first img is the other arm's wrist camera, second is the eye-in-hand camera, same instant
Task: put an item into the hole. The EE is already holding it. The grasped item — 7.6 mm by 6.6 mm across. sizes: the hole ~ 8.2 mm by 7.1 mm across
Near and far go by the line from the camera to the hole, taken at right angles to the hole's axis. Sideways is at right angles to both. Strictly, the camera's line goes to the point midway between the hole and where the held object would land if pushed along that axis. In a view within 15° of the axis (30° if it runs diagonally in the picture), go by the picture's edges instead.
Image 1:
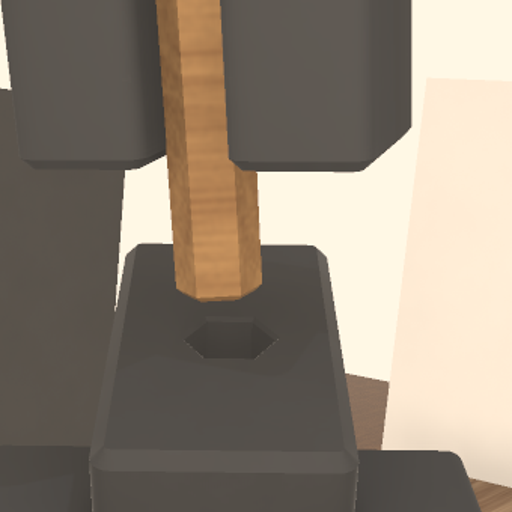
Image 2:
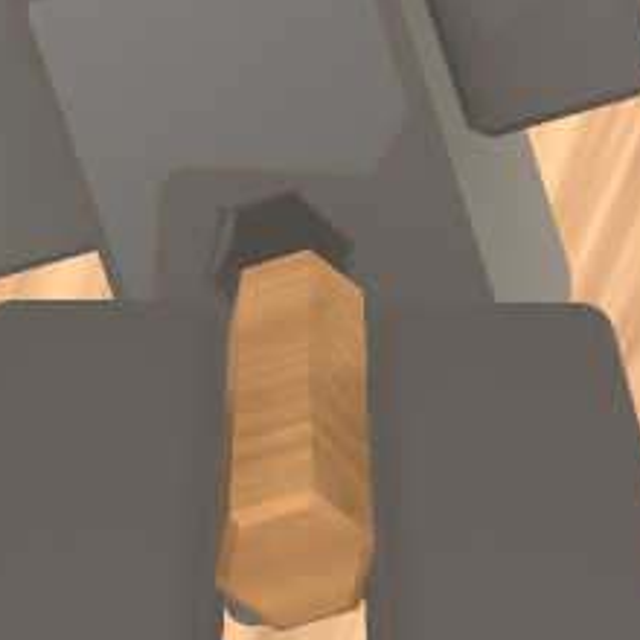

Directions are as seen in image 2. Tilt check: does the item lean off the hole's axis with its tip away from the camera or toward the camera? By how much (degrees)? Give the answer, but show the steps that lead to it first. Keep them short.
Tip at (295,307)
20 mm back along its center line: (294,502)
If it were straight, that would be at (243,445)
The difference has a component of 36.6 px away from the camera
At about 19.99 px/mm, that's 36.6 / 19.99 = 1.8 mm
Its rear end leans asin(1.8 / 20) = 5° that way, so its tip points toward the camera
=> 5 degrees toward
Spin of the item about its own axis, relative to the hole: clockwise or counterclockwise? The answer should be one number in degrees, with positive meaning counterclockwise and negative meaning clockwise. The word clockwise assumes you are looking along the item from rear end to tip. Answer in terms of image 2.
0
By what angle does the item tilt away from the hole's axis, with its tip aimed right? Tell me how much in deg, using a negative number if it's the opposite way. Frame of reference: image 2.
-9
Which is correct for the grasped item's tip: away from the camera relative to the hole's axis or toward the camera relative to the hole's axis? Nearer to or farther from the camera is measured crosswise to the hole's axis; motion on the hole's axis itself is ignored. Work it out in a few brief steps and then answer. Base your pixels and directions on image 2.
Image 2: tip at (295,307), hole at (278,264)
Image 1: tip at (219,291), hole at (229,336)
Let g be the gap along the axis, d the offset away from image 2's camera, and s the offset to the right in image 2
s ≈ 1.7 mm
In image 2 it looks 1.7 mm out along the axis: 0.33 g + 0.95 d - 0.02 s = 1.7
In image 1 it looks 4.0 mm out along the axis: 0.88 g + 0.37 d + 0.3 s = 4.0
Solving: g = 3.7 mm, d = 0.5 mm
=> away
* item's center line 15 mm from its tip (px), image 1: (209,119)
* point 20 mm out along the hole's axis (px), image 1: (232,117)
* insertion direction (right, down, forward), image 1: [0.00, 0.85, 0.53]
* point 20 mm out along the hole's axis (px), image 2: (225,391)
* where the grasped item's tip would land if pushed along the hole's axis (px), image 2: (303,286)
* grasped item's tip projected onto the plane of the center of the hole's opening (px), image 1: (219,328)
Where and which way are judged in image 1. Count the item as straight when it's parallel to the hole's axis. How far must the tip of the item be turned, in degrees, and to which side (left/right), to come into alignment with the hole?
4 degrees, left
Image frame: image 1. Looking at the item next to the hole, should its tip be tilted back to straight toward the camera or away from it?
Its tip should be tilted back away from the camera.
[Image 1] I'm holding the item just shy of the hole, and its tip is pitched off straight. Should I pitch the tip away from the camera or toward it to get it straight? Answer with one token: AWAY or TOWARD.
AWAY
